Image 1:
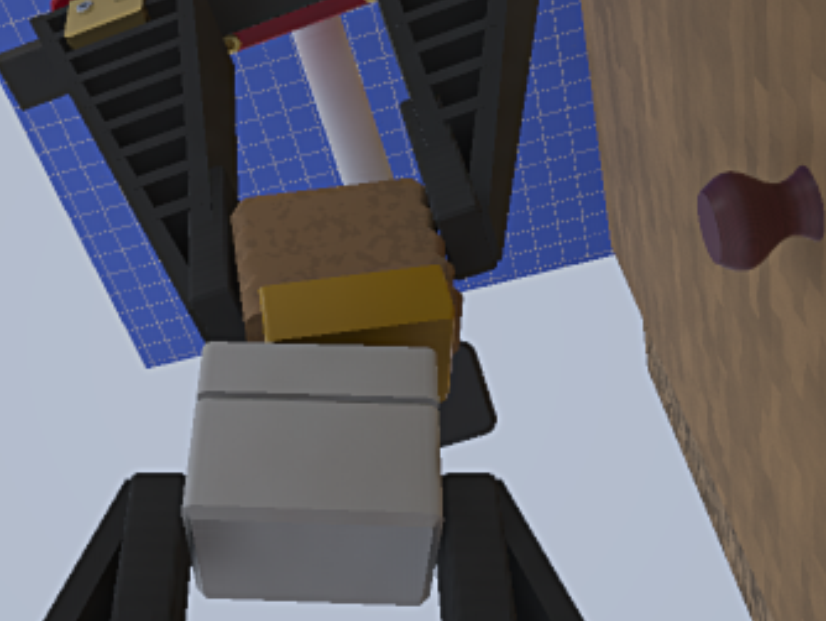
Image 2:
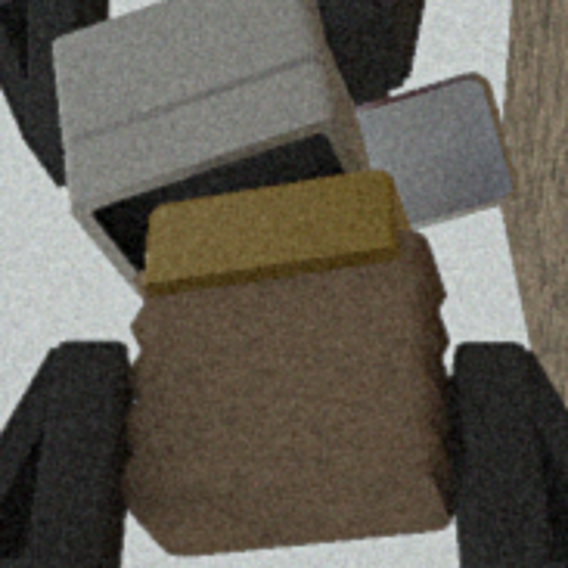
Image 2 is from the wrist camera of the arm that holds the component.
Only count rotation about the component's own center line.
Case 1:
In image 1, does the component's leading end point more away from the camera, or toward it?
toward
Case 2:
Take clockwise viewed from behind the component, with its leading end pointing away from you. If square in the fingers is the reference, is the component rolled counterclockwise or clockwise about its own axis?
counterclockwise
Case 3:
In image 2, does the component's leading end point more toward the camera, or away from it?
away
